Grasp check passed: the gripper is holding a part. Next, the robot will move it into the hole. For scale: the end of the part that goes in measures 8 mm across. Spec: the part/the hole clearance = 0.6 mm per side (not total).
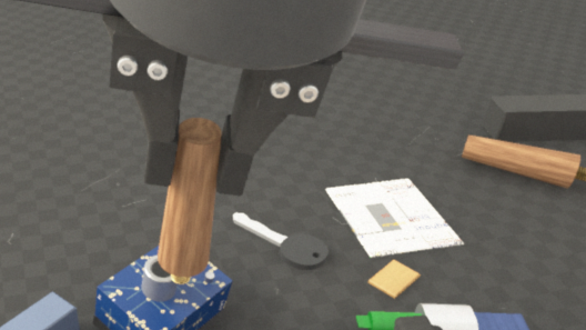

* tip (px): [180, 277]
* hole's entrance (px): [162, 267]
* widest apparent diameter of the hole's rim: 23 px
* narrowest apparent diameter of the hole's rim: 17 px
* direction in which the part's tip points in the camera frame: [-0.10, 0.67, 0.74]
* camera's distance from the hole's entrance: 25.9 cm
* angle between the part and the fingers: 4°
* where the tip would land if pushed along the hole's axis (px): [180, 279]

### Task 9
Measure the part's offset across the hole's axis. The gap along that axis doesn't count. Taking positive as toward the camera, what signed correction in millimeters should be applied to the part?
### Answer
-4.1 mm

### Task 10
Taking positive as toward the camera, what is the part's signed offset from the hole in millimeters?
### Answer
+4.1 mm

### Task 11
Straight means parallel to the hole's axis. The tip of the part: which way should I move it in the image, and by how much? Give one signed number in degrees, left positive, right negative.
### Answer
3°

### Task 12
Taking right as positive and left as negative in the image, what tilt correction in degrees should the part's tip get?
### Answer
-3°
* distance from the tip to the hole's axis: 8.9 mm
